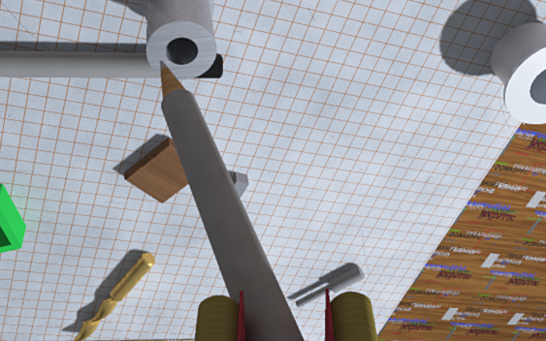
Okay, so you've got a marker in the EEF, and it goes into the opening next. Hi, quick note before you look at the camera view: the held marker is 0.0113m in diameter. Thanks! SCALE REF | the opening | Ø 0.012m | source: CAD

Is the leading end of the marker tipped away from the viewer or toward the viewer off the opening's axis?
away
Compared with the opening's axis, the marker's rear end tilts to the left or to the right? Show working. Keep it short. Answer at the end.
Leading end at (161,61)
50 mm back along its center line: (196,147)
If it were straight, that would be at (162,155)
The difference has a component of 34.2 px to the right
At about 3.46 px/mm, that's 34.2 / 3.46 = 9.9 mm
Its rear end leans asin(9.9 / 50) = 11° that way, so its leading end points to the left
So: right
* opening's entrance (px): (181,51)
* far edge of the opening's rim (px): (182,64)
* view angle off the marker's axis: 33 degrees
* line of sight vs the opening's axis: 32 degrees
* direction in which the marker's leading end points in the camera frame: [-0.35, -0.50, 0.79]
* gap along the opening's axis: 6.3 mm
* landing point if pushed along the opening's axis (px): (161,52)
